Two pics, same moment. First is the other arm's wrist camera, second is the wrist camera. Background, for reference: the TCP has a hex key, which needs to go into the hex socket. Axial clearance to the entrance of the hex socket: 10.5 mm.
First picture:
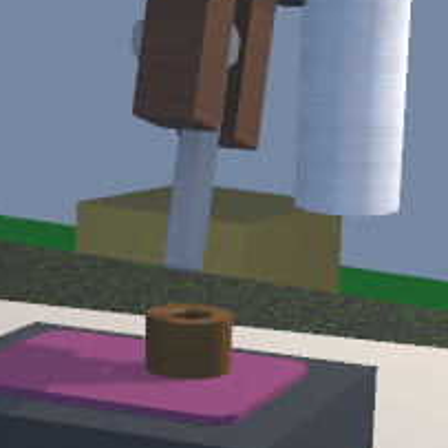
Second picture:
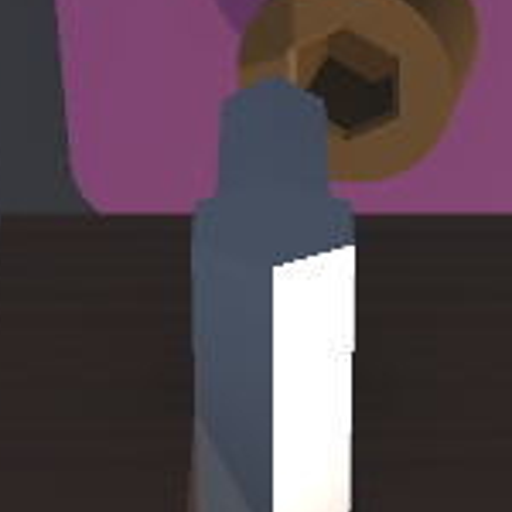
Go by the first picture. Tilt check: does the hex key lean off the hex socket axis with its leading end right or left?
Left
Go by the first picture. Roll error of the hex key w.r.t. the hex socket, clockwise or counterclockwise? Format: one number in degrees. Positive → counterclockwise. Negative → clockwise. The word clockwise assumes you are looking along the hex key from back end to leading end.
-2.0
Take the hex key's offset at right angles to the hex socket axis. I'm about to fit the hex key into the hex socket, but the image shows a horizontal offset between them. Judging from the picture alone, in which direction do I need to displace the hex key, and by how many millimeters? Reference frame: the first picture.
Right, 1.9 mm.
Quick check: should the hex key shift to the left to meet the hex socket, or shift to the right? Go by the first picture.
It should shift to the right.
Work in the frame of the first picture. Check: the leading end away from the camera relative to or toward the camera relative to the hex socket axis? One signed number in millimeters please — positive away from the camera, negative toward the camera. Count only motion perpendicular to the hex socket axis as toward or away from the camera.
-2.9
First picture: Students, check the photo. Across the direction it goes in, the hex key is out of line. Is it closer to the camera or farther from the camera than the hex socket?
Closer
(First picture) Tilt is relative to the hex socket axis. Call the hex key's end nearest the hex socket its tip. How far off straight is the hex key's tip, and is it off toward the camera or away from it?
14.3°, toward the camera
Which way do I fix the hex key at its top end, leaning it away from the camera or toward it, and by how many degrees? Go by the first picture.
Toward the camera, 14.3°
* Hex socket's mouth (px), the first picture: (189, 313)
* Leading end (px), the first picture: (181, 270)
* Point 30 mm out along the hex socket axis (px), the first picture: (192, 179)
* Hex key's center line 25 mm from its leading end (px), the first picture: (196, 157)
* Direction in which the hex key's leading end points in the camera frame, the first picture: [-0.13, 0.99, 0.01]
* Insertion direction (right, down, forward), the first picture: [-0.05, 0.96, 0.27]
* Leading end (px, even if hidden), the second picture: (273, 124)
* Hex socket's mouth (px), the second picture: (343, 83)
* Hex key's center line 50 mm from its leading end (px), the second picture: (273, 496)
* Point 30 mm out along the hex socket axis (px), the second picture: (245, 246)
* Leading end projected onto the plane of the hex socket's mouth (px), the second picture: (305, 74)
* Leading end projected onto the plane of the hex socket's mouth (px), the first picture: (180, 316)
